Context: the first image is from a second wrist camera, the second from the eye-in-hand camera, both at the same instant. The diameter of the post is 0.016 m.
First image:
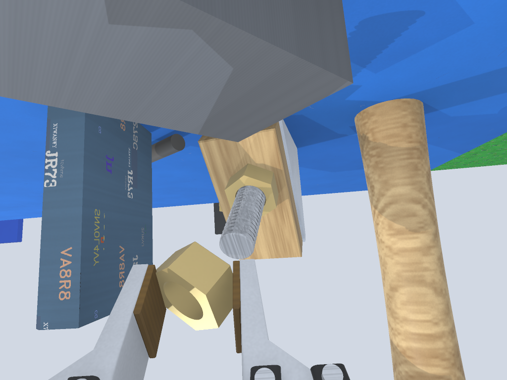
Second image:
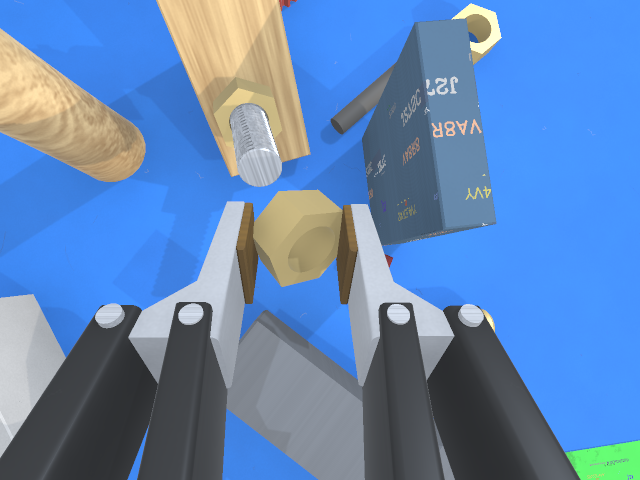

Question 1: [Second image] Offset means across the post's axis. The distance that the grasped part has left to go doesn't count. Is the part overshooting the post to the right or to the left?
right
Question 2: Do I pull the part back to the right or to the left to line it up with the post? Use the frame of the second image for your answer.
left
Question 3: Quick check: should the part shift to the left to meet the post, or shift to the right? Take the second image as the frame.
It should shift to the left.
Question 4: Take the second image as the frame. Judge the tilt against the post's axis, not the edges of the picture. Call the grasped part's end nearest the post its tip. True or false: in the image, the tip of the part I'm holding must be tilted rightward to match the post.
True
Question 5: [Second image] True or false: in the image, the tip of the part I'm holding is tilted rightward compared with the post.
False
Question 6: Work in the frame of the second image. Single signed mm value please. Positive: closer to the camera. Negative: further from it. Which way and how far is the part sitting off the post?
-8.5
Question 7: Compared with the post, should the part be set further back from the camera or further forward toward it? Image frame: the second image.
Further forward
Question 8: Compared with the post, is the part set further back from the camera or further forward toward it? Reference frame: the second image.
Further back
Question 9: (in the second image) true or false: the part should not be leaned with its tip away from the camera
false
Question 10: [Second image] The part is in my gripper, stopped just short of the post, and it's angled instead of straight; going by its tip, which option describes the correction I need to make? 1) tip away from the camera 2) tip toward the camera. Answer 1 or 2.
1
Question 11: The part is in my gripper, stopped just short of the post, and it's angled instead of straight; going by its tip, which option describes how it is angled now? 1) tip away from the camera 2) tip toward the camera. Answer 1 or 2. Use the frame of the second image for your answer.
2
